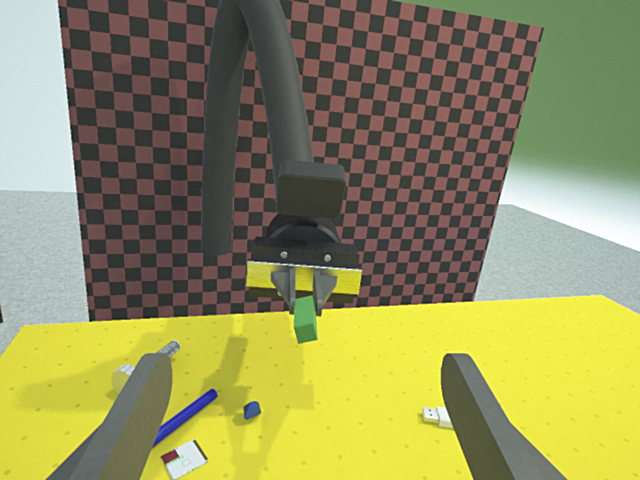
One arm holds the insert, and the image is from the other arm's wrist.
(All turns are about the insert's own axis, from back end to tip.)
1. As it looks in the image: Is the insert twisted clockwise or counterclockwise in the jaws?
Counterclockwise
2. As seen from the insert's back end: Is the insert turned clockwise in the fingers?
Yes
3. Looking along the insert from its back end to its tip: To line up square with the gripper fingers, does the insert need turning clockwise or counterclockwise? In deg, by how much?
18 degrees counterclockwise
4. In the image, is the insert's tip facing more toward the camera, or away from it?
Toward
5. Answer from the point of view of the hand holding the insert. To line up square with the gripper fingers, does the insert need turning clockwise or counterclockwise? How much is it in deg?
18 degrees counterclockwise
